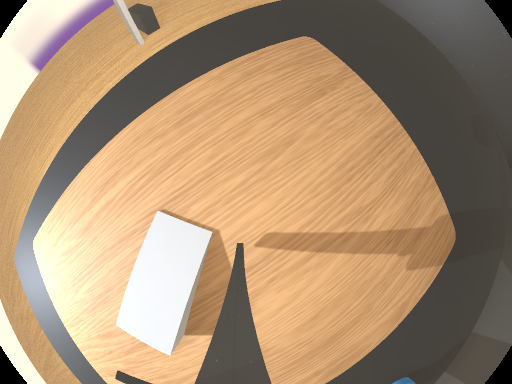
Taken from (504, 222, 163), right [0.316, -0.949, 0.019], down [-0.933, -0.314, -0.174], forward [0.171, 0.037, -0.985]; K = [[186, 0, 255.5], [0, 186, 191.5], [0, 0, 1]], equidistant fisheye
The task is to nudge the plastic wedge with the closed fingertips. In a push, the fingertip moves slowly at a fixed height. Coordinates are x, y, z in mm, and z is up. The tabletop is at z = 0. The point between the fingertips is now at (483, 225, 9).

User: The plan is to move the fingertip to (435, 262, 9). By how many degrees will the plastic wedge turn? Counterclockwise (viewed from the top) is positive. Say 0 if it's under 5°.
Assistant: 11
